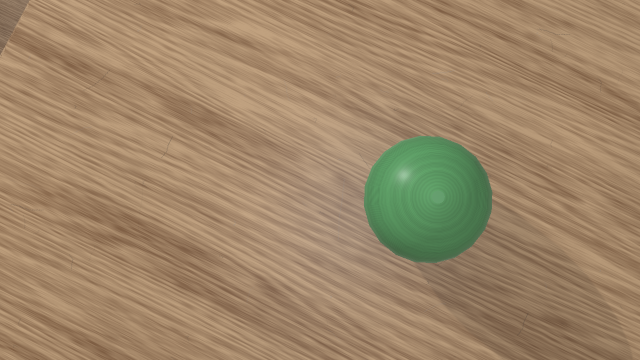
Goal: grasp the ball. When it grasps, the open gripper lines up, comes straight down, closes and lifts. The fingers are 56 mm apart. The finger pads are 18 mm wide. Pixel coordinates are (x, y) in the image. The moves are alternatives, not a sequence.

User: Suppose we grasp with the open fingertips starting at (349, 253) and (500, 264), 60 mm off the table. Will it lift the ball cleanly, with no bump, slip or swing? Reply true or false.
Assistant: false

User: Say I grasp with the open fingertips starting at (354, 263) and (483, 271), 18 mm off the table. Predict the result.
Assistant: A finger catches its edge, and pushes it aside.

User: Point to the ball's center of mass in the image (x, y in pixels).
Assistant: (426, 199)
